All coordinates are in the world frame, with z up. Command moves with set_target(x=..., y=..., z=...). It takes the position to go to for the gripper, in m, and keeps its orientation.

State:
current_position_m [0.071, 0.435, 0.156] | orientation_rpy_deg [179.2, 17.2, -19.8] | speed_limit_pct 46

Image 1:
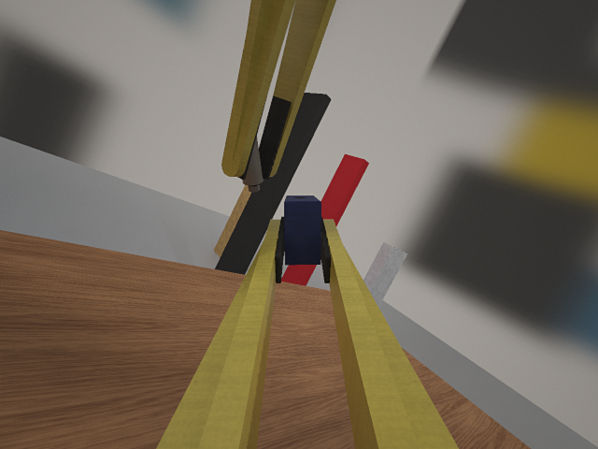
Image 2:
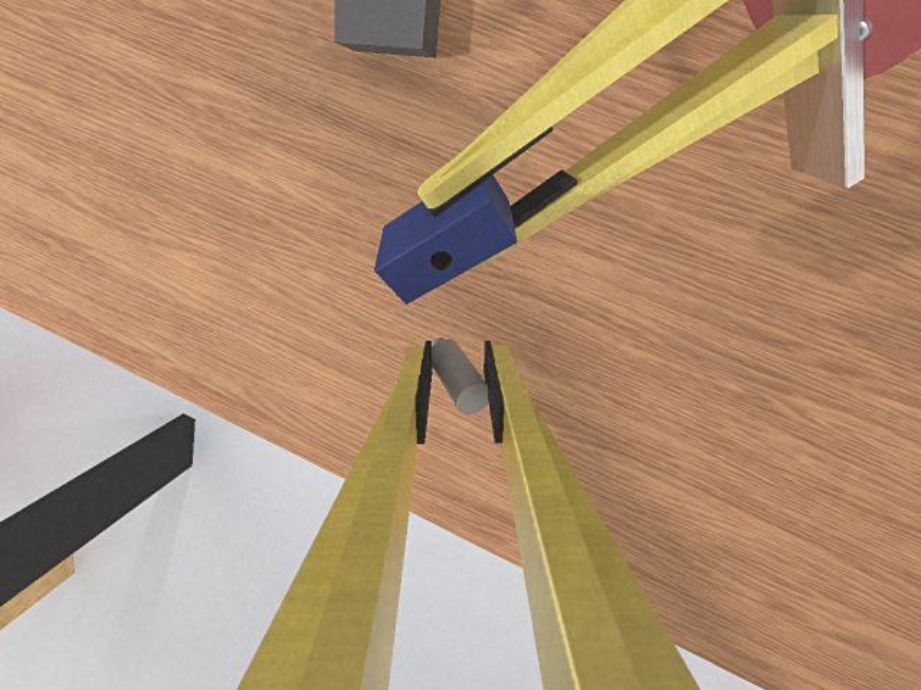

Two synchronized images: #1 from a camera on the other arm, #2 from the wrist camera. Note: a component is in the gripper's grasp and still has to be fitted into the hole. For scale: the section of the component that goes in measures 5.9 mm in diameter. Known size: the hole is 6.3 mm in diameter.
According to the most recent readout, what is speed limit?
46%
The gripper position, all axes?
[0.071, 0.435, 0.156]
